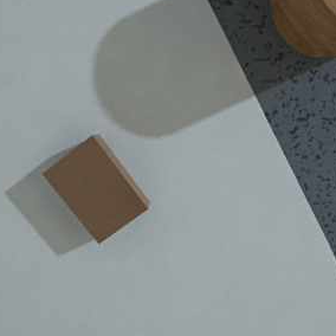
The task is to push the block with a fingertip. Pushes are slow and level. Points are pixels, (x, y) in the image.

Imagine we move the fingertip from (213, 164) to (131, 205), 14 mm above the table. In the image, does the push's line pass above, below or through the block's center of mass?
Below it

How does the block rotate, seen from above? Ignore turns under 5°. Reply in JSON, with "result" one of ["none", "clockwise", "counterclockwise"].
{"result": "clockwise"}
